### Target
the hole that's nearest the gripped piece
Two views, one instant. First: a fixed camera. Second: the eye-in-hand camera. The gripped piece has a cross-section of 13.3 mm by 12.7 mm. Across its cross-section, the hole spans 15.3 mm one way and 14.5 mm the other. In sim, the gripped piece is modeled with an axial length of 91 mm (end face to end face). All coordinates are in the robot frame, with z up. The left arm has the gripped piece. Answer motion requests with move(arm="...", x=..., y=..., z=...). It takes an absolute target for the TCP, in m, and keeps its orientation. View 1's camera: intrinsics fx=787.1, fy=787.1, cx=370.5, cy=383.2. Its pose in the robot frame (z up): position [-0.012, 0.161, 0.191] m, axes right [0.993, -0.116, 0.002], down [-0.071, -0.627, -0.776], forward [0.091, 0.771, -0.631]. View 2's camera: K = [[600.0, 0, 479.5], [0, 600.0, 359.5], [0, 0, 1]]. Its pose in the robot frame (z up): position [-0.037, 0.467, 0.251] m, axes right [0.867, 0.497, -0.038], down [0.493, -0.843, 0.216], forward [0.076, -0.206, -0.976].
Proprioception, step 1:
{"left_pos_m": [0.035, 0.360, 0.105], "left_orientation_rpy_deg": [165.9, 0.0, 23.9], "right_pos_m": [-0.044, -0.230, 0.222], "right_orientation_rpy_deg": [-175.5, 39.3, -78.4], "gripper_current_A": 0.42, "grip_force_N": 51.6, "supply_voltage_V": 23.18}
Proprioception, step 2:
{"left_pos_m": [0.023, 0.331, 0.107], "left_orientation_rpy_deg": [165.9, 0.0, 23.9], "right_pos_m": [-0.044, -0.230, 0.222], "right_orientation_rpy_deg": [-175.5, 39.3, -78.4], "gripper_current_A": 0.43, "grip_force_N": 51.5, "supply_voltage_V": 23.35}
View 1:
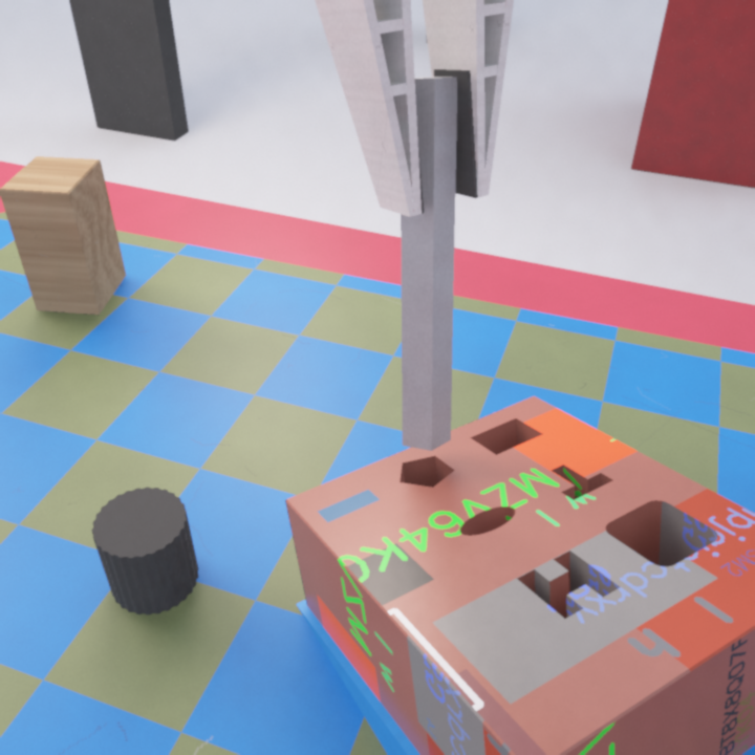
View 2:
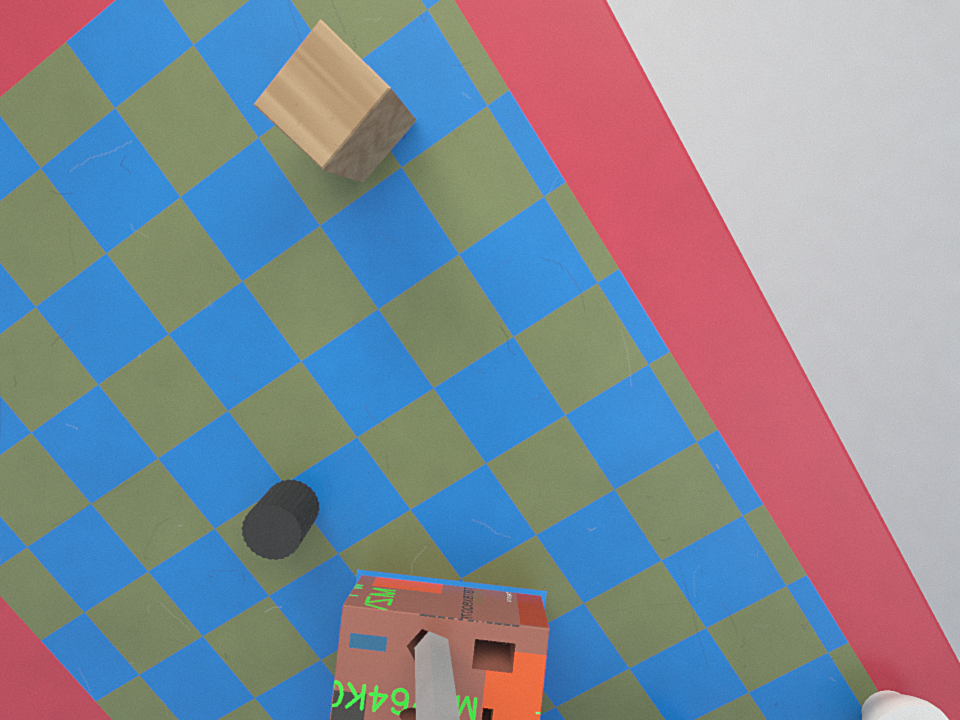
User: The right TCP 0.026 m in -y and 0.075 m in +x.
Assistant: move(arm="right", x=0.031, y=-0.256, z=0.222)
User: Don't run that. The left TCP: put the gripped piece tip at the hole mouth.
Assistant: move(arm="left", x=0.022, y=0.325, z=0.101)
